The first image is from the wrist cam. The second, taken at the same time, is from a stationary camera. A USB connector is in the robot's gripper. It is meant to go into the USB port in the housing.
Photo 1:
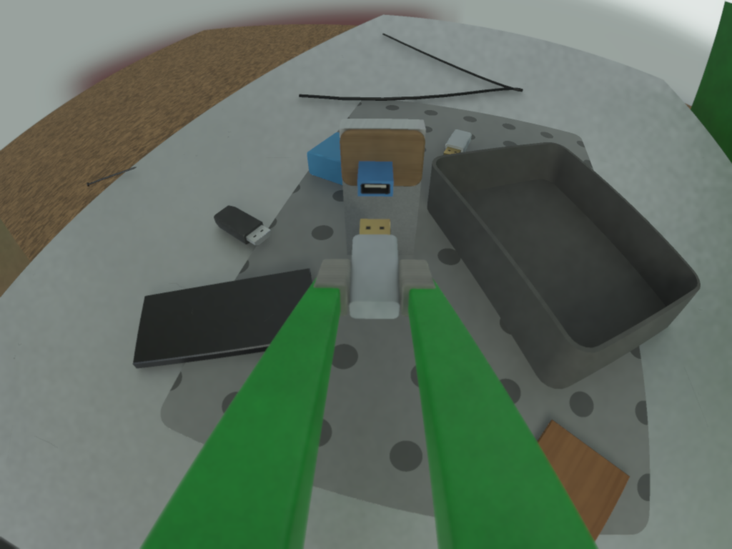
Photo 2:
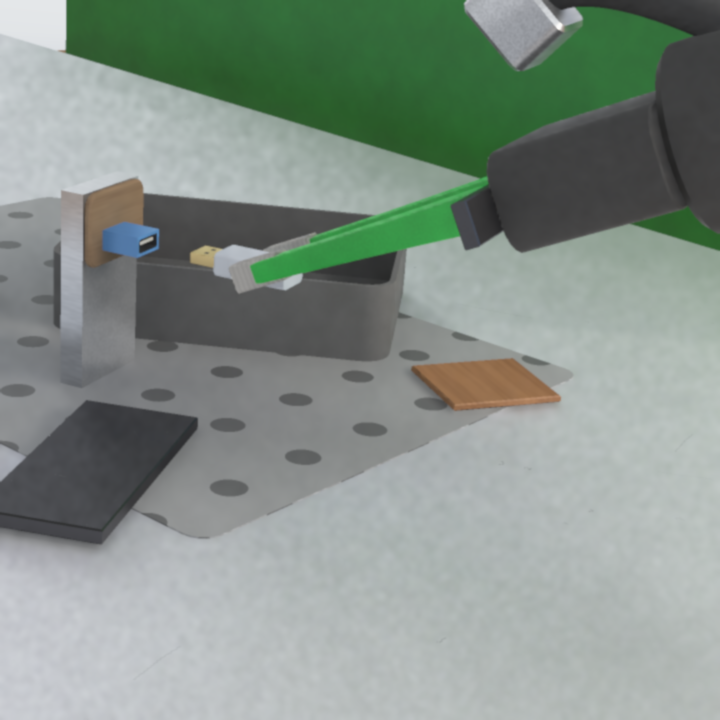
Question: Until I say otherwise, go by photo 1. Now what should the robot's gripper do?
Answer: It's lined up and straight, so slide it straight in.
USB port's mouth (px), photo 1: (375, 188)
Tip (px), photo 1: (375, 222)
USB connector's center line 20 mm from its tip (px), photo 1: (374, 258)
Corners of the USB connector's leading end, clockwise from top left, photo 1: (360, 218), (390, 218), (389, 227), (360, 226)
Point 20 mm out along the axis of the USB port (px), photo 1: (375, 217)
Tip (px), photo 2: (197, 254)
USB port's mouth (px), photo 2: (148, 243)
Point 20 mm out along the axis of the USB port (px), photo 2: (190, 252)
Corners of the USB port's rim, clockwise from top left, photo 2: (140, 241), (156, 234), (156, 245), (139, 252)
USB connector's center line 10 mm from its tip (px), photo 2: (219, 258)
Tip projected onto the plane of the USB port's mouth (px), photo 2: (148, 243)
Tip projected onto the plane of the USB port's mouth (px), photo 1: (375, 188)
